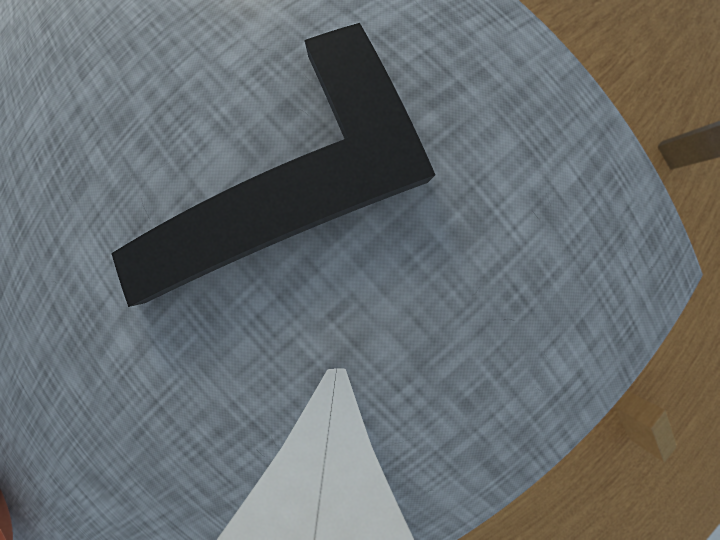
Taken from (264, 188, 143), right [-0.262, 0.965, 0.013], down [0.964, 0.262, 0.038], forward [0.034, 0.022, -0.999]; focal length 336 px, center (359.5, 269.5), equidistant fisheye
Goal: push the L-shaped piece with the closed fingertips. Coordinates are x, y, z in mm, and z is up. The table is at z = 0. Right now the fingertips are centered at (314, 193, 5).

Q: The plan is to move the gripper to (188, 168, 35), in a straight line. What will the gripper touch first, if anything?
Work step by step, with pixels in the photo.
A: Path of the gripper's tip: (337, 372) to (359, 45)
Height above the table: 5 mm to 35 mm
Nothing is in the way.
Answer: Nothing
